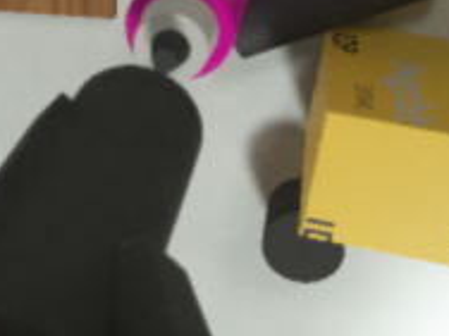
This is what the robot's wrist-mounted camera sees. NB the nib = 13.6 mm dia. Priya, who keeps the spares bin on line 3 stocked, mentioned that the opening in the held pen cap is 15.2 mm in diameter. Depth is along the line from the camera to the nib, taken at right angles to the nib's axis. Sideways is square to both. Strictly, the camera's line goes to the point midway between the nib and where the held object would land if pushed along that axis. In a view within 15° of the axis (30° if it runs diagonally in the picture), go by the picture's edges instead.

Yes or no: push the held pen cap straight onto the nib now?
Yes. It's lined up and straight, so guide it straight on.
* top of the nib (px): (164, 61)
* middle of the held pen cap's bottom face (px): (135, 127)
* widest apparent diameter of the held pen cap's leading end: 137 px
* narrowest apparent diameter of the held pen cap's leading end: 120 px
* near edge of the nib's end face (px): (169, 50)
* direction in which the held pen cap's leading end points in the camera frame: [0.26, -0.38, 0.89]
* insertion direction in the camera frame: [0.24, -0.38, 0.89]
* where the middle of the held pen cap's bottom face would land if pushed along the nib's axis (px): (163, 64)
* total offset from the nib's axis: 0.5 mm
